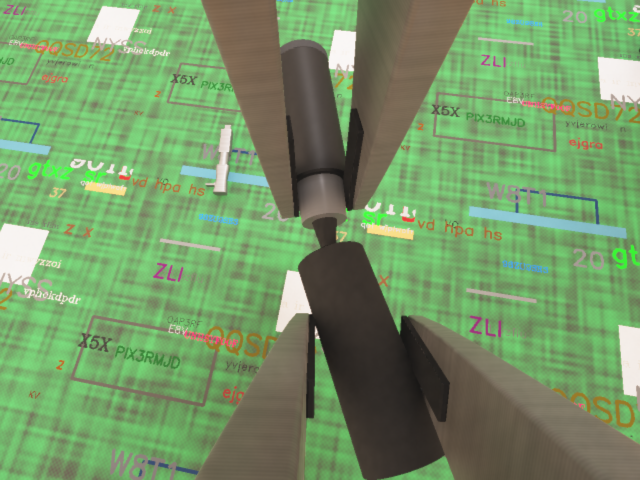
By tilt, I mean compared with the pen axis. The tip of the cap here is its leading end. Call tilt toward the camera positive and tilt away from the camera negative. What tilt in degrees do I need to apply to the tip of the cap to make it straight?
+8°
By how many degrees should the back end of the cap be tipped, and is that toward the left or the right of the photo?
10°, toward the left.
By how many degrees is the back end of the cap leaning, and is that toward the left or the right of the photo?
10°, toward the right.
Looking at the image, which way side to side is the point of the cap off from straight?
Left
